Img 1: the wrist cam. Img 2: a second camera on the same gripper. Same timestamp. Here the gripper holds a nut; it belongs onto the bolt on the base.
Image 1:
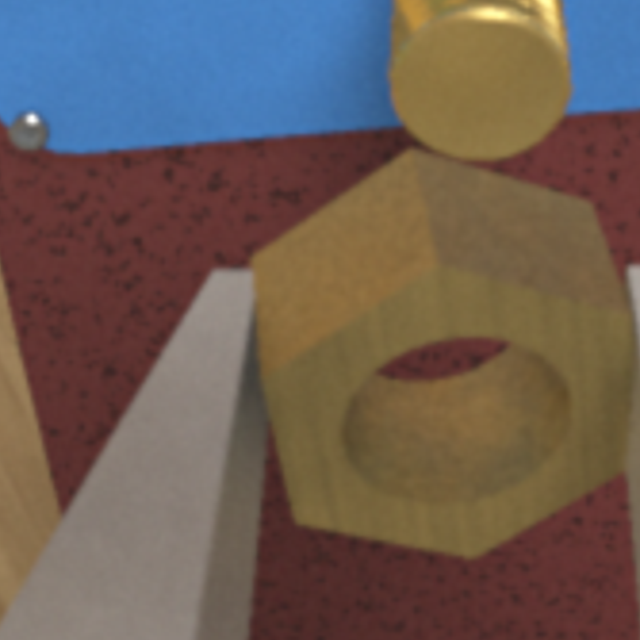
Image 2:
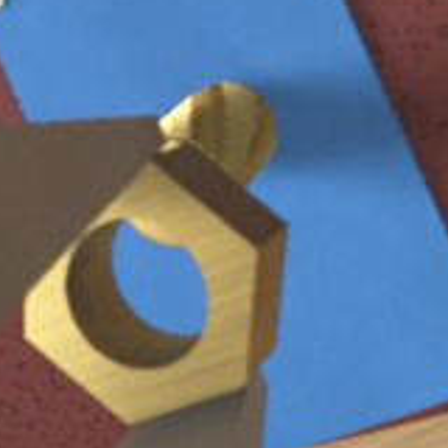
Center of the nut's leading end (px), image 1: (431, 302)
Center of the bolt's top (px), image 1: (480, 90)
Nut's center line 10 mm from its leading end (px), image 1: (446, 372)
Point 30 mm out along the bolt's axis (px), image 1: (486, 266)
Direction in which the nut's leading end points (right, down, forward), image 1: [-0.14, -0.62, 0.77]
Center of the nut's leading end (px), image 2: (177, 266)
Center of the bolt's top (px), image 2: (168, 193)
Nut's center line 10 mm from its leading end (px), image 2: (153, 282)
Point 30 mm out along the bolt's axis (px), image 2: (107, 257)
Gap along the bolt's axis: 0.026 m
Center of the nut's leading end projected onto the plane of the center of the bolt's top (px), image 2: (222, 209)
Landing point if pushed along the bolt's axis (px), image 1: (433, 151)

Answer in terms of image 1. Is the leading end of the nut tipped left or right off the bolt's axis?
Left

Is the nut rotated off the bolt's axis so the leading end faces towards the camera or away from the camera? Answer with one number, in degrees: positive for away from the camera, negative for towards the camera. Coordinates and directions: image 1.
0

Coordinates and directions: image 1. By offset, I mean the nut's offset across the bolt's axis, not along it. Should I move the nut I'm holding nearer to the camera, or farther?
I should move it nearer.

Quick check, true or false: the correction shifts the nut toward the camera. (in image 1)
True

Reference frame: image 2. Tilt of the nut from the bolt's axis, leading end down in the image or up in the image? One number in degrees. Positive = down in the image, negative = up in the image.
8
